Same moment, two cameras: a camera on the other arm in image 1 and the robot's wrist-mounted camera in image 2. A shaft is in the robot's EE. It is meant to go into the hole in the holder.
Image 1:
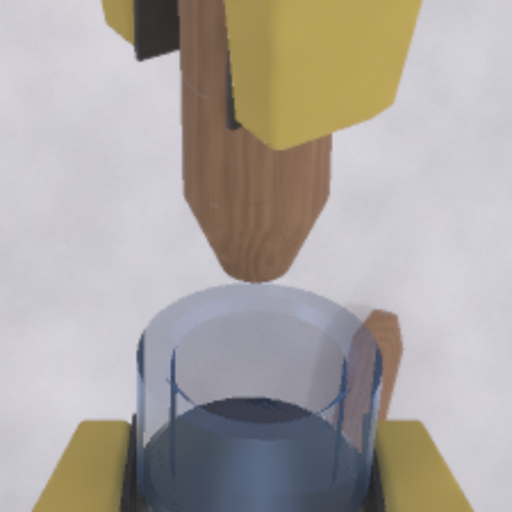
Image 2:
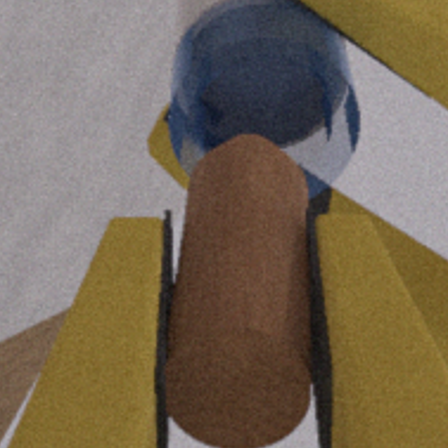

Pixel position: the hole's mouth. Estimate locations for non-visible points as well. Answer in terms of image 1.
(259, 355)
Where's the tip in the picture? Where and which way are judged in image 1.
(255, 263)
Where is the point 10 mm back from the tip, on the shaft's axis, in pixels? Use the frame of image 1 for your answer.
(256, 182)
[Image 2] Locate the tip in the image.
(249, 158)
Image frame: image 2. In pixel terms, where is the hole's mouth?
(264, 125)
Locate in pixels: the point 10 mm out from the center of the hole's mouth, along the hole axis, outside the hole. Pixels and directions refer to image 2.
(266, 159)
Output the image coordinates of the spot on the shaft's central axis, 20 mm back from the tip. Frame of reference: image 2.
(245, 239)
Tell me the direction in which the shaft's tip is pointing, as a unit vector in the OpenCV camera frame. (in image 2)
[0.06, -0.36, 0.93]
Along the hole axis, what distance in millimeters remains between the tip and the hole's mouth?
11 mm
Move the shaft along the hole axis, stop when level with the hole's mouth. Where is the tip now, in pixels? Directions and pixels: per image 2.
(248, 122)
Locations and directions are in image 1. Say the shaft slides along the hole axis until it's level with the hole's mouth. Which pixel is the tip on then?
(251, 342)
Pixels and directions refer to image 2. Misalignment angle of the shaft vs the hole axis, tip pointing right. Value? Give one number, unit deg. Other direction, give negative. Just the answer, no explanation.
2.9
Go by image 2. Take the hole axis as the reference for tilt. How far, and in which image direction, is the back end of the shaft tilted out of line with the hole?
2.9° to the left
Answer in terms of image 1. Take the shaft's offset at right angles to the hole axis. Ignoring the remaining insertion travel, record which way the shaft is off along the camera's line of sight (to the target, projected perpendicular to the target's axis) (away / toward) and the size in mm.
Away, 2 mm
